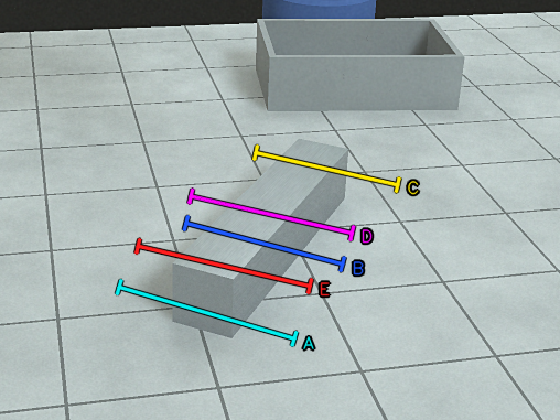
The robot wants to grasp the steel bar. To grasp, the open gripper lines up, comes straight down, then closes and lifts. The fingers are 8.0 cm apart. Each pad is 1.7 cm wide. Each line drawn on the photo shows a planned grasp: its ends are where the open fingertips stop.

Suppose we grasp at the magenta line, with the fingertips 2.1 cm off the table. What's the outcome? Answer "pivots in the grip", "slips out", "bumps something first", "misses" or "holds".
holds
